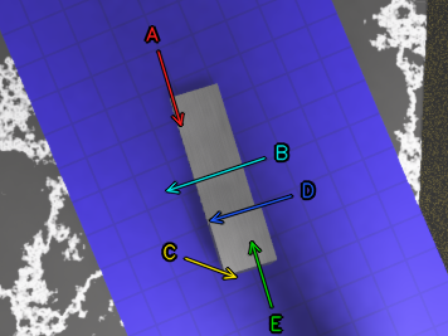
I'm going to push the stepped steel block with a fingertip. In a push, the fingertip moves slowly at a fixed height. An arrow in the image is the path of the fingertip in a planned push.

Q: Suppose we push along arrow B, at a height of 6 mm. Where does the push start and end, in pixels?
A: From [264, 158] to [167, 190]

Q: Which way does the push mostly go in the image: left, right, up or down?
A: left

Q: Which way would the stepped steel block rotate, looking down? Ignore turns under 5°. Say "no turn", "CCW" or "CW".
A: CCW
